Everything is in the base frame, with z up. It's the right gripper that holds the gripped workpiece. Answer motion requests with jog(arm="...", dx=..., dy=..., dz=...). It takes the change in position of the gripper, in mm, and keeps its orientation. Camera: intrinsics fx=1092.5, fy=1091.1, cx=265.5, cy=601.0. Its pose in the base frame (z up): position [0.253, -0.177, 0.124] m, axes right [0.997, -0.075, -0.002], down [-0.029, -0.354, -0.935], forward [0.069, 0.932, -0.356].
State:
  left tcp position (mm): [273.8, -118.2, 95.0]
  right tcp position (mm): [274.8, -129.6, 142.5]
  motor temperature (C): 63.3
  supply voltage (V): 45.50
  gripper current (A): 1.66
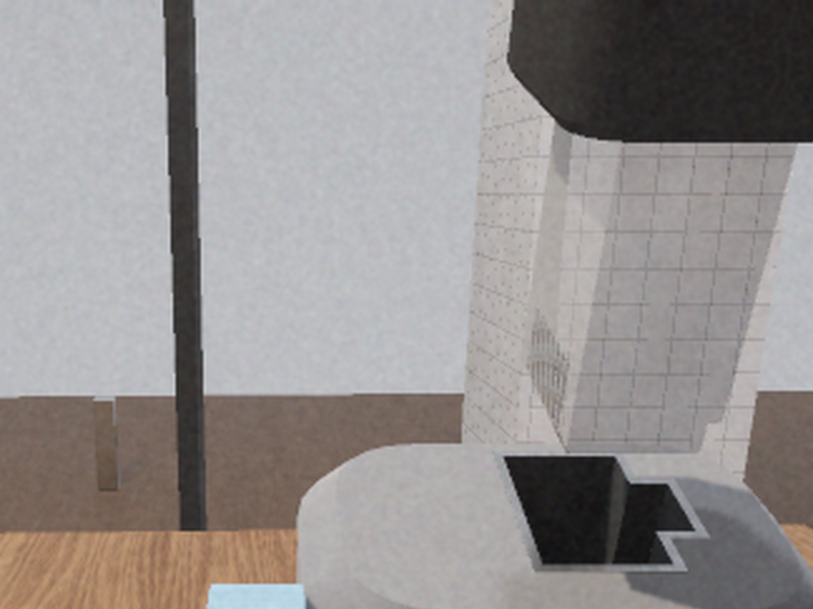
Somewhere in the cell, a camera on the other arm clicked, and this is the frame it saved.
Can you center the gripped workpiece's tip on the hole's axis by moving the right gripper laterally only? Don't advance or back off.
jog(arm="right", dx=0.0, dy=0.0, dz=0.0)
